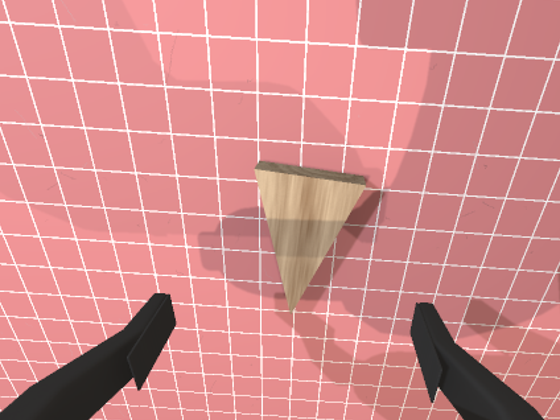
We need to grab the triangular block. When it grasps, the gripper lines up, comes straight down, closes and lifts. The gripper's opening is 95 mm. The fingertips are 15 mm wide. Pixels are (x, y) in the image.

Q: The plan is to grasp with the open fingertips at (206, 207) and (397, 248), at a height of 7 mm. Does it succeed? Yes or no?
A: Yes
